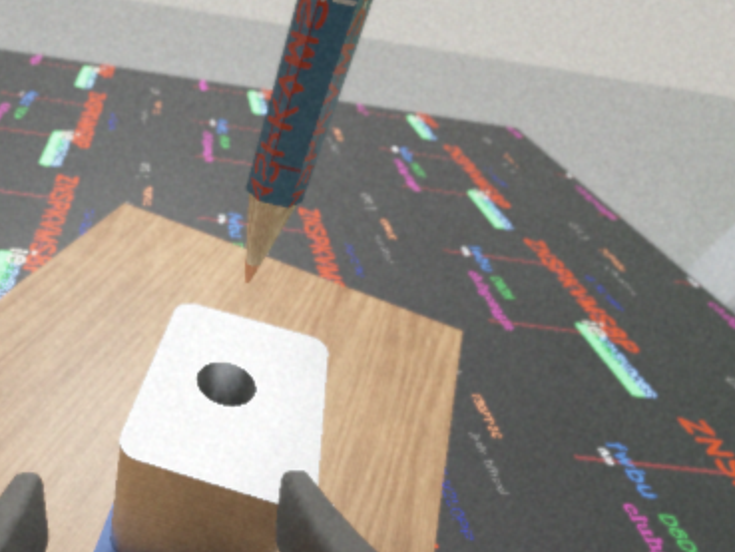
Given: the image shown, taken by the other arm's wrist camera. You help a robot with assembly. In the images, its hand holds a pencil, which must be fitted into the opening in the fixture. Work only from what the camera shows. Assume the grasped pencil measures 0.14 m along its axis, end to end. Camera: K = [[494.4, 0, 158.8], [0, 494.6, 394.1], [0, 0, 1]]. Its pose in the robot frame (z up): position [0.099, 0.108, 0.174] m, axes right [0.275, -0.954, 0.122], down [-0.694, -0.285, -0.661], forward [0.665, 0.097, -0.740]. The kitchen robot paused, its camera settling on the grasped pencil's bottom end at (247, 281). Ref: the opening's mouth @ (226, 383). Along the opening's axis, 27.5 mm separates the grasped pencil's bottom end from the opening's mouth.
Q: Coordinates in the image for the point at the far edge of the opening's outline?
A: (232, 363)
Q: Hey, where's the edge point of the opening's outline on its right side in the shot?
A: (256, 392)
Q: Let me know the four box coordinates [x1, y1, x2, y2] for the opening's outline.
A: [195, 361, 256, 407]
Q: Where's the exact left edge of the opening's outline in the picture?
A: (196, 374)
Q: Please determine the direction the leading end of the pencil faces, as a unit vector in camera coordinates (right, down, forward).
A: [-0.15, 0.72, 0.67]
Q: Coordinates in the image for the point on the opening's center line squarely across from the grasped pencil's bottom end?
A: (255, 293)
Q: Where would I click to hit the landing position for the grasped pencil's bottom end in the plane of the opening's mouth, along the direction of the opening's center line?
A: (219, 371)
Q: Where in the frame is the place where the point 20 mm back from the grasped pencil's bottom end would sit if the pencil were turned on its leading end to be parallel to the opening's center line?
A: (274, 191)
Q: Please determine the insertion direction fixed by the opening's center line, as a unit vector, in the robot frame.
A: [0.00, 0.00, -1.00]
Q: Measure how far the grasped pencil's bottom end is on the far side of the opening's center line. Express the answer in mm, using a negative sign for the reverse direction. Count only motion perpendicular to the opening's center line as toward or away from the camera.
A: 3.4
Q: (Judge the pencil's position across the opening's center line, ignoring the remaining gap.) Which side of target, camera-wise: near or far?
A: Far.
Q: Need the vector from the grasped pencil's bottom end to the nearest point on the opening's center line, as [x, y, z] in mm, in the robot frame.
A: [-3.5, -2.4, 0.0]
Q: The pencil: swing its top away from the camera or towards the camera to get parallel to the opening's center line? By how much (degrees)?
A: 5° towards
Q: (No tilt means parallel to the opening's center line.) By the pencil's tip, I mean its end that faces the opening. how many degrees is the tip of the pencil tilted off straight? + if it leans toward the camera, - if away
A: +5°
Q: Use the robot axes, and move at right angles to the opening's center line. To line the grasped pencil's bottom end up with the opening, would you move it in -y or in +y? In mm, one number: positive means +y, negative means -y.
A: -2.4
